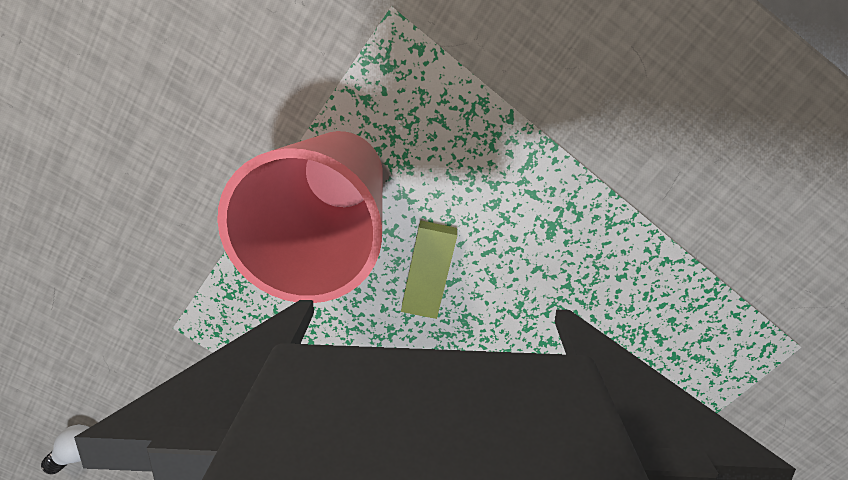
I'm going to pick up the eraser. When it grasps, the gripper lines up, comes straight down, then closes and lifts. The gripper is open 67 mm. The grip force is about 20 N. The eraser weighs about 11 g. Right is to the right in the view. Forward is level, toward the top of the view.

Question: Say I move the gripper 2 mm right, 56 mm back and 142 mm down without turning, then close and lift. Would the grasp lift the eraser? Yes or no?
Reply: Yes

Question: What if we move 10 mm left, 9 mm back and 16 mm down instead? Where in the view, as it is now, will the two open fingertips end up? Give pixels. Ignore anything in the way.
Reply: [295, 304] and [509, 312]

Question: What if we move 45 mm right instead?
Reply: [474, 308] and [720, 318]
